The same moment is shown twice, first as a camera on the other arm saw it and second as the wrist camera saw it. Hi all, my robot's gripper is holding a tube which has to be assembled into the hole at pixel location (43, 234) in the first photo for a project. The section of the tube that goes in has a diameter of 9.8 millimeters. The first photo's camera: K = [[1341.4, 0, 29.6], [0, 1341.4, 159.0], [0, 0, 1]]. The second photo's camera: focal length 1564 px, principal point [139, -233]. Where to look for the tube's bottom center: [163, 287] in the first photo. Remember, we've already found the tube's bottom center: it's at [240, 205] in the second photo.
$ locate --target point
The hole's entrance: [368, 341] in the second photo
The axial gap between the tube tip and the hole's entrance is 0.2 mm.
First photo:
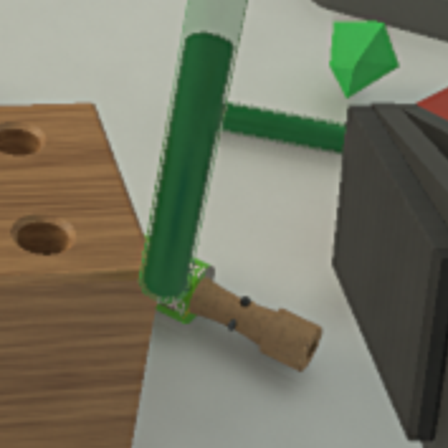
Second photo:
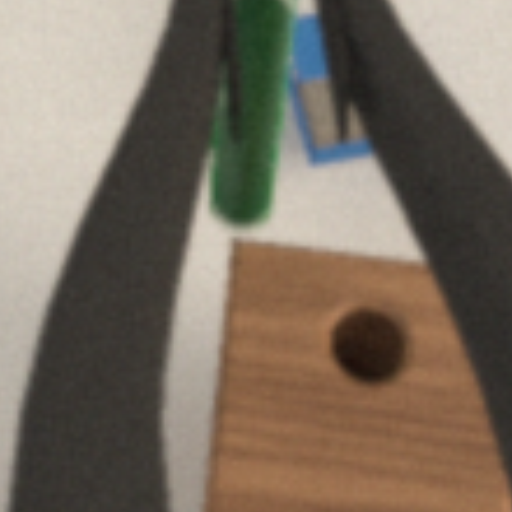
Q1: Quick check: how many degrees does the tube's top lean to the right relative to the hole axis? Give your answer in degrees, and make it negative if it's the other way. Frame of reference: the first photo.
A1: 1
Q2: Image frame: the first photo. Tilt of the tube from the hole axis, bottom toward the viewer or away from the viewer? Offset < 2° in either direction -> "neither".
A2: neither
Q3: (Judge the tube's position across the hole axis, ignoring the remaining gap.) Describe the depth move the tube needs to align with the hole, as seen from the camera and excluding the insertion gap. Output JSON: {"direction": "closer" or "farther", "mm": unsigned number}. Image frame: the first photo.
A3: {"direction": "farther", "mm": 12}
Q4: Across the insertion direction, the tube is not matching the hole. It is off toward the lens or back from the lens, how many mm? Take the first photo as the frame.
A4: Toward the lens, 12 mm.
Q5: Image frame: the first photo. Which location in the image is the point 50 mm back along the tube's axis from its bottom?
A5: [205, 66]
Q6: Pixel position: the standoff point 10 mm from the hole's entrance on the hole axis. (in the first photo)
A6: [47, 194]
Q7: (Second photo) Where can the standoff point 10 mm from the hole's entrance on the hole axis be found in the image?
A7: [376, 315]
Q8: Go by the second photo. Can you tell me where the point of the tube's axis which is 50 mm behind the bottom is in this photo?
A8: [255, 33]
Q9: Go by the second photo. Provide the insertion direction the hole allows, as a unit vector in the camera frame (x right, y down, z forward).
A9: [0.00, 0.65, 0.76]
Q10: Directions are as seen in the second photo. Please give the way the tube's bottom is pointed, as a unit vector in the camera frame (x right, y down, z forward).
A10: [0.01, 0.66, 0.76]
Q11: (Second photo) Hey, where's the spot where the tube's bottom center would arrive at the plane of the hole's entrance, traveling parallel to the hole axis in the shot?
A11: [240, 205]
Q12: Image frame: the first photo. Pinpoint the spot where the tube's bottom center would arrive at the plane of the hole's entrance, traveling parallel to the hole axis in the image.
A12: [163, 288]
